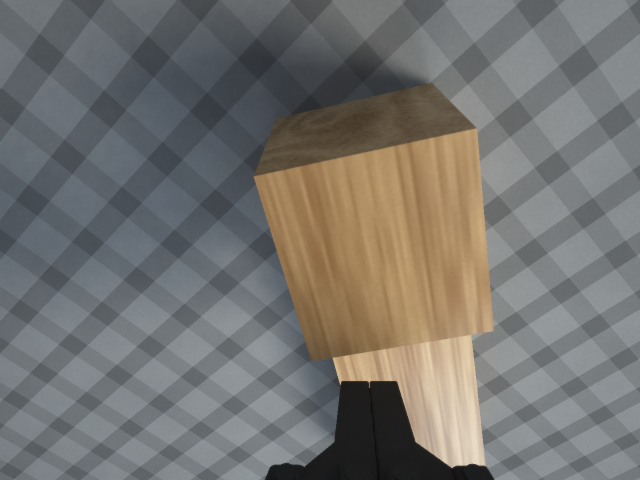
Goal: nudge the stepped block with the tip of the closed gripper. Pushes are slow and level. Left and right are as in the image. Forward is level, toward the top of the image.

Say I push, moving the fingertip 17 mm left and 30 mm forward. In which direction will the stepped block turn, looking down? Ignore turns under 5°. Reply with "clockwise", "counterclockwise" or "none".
clockwise

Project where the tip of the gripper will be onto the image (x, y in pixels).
[306, 315]

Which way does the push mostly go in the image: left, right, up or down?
up
